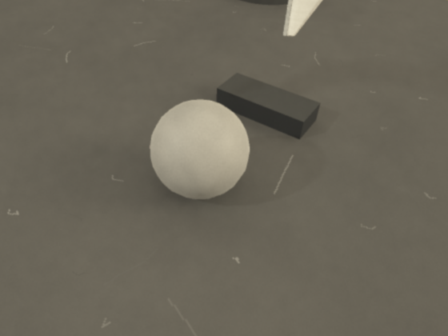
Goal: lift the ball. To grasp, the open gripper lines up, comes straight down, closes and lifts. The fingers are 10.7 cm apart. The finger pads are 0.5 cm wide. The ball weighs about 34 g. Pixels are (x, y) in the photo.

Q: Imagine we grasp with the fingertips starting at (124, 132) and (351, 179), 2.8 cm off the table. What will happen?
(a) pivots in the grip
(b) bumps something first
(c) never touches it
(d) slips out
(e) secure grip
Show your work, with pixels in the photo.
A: Way in: clear.
The fingers overlap it by 1.9 cm from their tips.
Width at the pads: 4.5 cm
Once gripped, the pads press on it about 15° from head-on.
Weight: about 34 g
Center of mass: (199, 149), 0.4 cm horizontally from the middle of where it's gripped
The pads can hold that.
Answer: e
